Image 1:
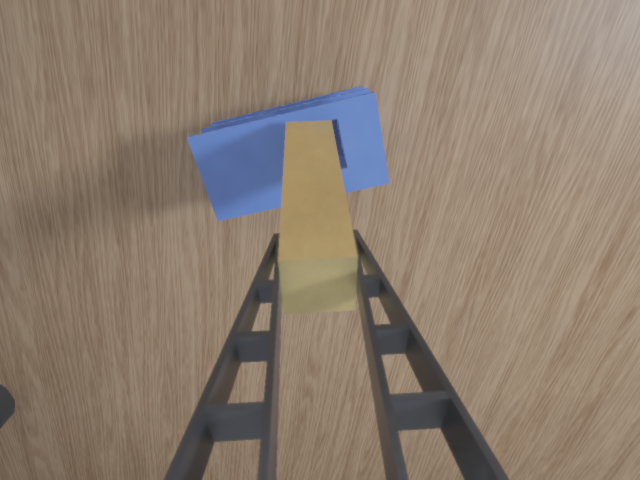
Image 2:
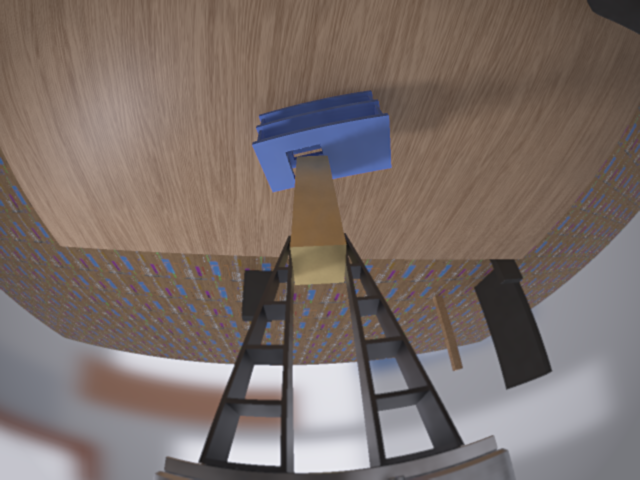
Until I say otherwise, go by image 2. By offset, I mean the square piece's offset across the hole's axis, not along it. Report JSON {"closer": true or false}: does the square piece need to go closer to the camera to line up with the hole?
{"closer": true}
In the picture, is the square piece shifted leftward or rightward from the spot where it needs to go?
It's shifted rightward.
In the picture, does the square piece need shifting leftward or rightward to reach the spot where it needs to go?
It needs shifting leftward.
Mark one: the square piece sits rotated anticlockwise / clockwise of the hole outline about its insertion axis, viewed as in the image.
clockwise
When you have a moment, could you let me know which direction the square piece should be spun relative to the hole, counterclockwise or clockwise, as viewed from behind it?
Counterclockwise
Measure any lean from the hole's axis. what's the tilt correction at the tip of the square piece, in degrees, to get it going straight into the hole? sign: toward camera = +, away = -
+13°
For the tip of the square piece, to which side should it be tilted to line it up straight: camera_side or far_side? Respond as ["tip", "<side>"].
["tip", "camera_side"]
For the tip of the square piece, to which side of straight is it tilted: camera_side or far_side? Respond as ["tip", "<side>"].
["tip", "far_side"]
